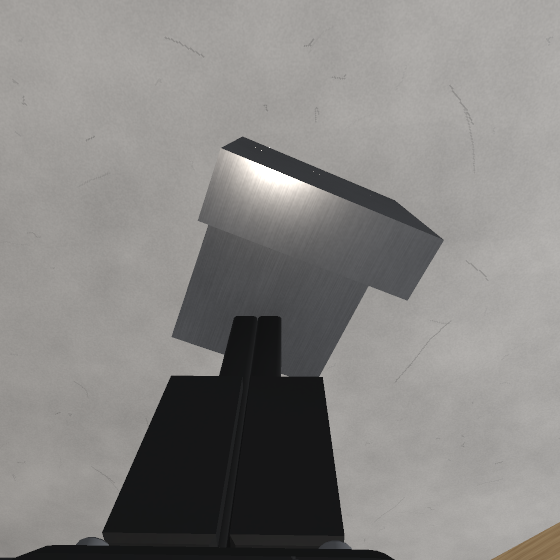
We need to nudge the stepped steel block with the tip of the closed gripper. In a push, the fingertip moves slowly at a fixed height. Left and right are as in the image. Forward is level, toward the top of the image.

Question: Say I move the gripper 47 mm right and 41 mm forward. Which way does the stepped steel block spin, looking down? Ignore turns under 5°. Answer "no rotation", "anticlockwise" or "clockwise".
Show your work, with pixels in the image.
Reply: The push goes from (258, 331) to (404, 222).
In the image, it goes mostly right.
The center of mass is at (289, 256). Projected to the push's height, it's at (290, 263).
The push's line passes below the center of mass.
Pushing right, below the center of mass, turns it counterclockwise.
Answer: anticlockwise
